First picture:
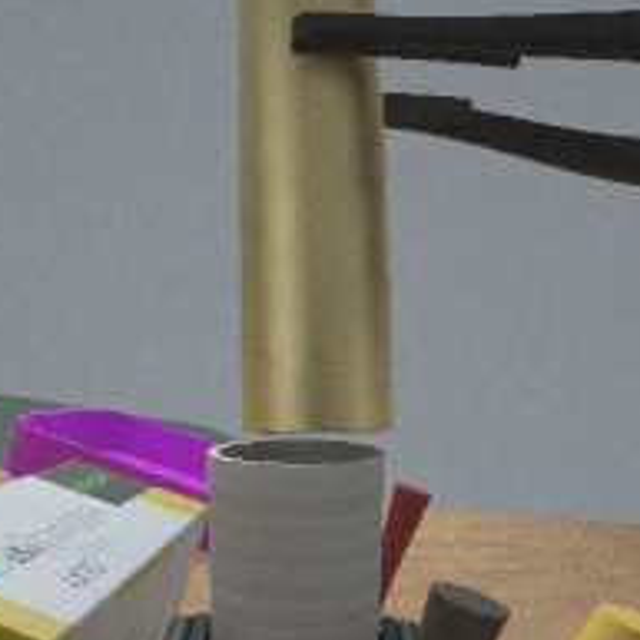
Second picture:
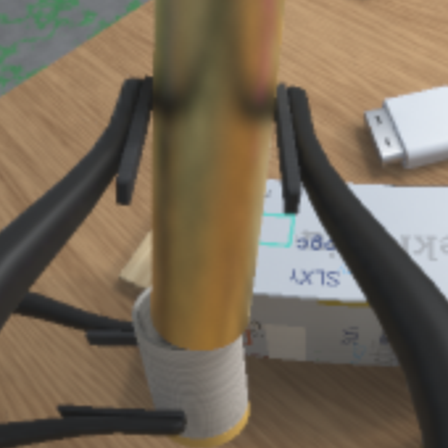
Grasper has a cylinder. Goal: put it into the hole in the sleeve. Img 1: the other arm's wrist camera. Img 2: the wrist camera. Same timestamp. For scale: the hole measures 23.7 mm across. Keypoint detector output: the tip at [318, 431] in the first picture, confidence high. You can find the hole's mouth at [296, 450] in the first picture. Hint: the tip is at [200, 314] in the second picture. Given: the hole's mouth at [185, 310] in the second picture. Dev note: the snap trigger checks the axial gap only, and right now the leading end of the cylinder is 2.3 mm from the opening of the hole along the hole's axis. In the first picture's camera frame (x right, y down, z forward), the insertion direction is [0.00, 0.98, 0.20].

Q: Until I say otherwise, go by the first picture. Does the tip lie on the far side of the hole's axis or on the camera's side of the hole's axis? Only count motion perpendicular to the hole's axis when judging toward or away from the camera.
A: far side
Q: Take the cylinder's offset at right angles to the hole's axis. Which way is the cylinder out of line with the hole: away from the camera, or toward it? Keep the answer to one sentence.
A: It is out of line away from the camera.
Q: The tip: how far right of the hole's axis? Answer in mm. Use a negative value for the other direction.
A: 3
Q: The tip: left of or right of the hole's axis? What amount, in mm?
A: right, 3 mm
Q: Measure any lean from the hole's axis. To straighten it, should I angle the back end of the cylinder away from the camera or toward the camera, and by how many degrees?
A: Toward the camera, 8 degrees
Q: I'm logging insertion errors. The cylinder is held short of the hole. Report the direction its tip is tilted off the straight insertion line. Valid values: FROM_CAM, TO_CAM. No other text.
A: TO_CAM
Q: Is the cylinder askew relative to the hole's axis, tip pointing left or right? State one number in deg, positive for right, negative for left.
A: 1
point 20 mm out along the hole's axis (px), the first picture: [297, 316]
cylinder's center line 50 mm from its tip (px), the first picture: [311, 124]
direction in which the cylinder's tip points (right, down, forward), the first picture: [0.02, 1.00, 0.06]
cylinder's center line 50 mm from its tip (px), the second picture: [211, 142]
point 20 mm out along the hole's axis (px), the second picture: [175, 252]
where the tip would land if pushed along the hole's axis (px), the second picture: [201, 320]
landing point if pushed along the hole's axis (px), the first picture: [317, 446]
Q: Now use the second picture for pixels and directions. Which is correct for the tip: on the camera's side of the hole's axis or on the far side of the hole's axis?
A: camera's side
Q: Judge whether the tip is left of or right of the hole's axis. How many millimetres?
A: right, 3 mm
